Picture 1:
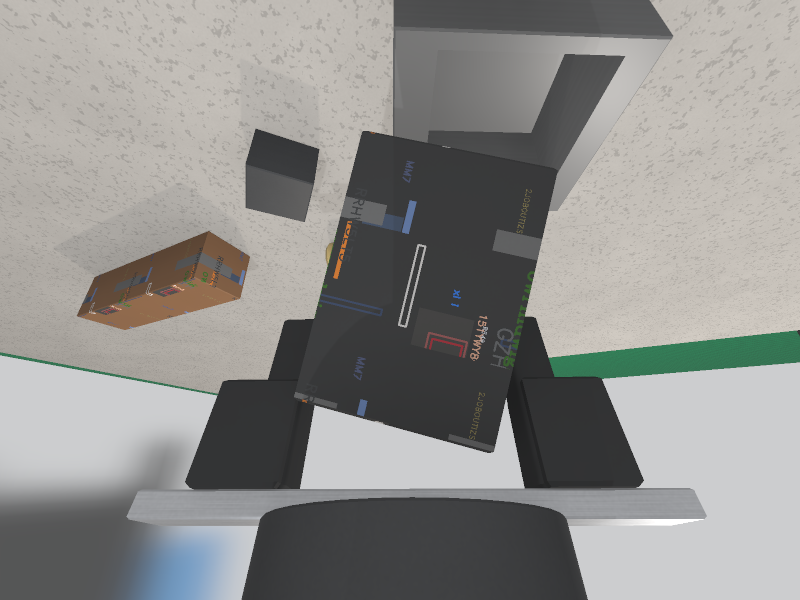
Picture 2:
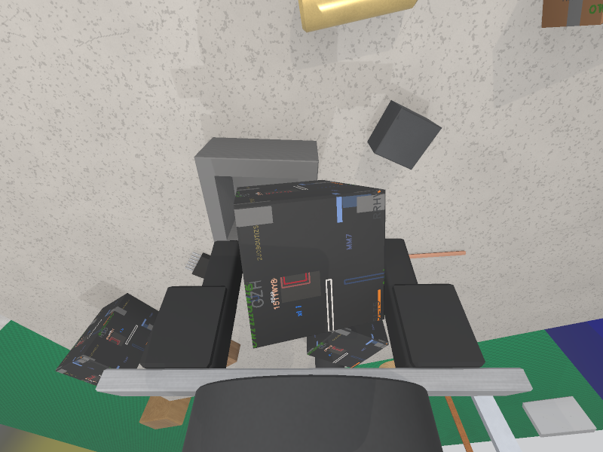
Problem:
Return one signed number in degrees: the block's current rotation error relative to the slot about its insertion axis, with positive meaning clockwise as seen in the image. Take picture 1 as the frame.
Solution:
-3
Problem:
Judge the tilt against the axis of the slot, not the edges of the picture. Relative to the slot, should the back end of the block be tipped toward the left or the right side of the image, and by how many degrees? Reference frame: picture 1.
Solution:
Toward the right side, 20 degrees
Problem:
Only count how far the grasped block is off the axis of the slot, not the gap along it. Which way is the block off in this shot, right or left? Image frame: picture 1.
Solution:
It's off to the left.
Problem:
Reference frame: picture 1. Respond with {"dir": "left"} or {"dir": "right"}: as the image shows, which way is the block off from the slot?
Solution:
{"dir": "left"}
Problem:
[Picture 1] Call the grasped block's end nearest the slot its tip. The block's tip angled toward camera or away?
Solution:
toward
